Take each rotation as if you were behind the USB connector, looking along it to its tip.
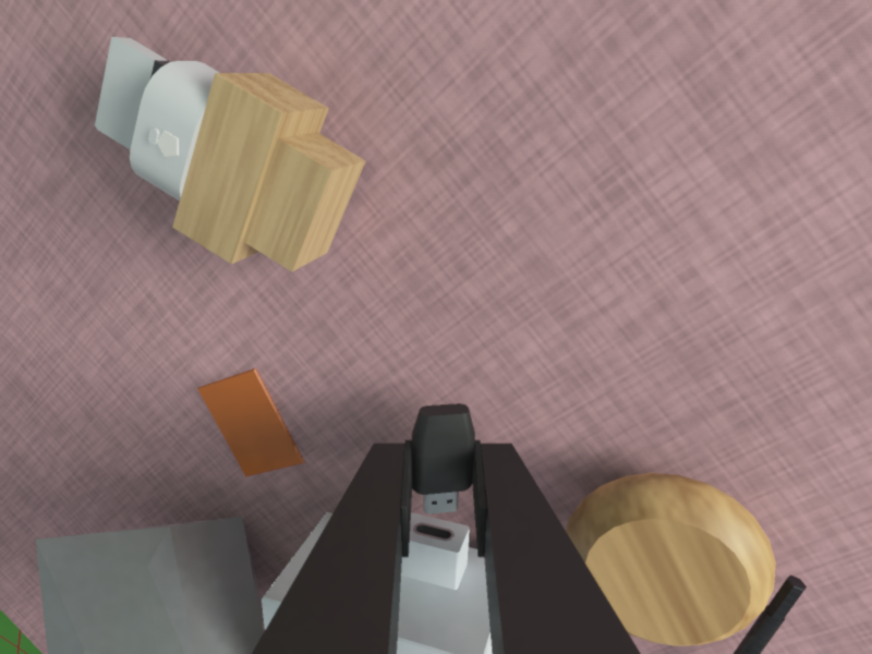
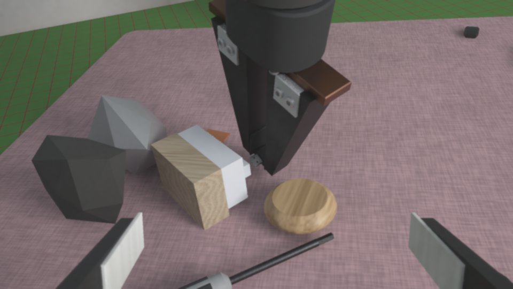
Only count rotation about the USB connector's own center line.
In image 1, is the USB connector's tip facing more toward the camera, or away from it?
Away
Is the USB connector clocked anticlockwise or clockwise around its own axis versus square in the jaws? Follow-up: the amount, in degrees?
Anticlockwise, 10°
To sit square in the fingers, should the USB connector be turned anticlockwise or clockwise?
Clockwise
